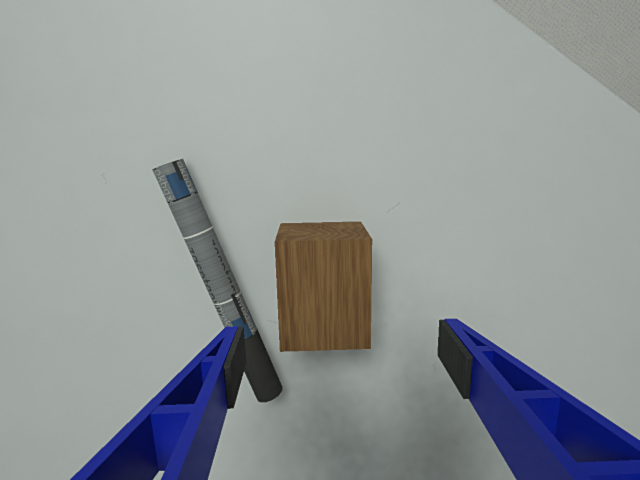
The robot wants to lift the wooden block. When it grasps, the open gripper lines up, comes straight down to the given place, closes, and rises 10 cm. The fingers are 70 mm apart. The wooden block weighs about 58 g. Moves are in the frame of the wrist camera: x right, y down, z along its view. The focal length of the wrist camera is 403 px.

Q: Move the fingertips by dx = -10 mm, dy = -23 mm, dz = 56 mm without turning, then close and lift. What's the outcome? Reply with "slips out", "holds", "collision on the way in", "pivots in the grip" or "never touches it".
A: holds
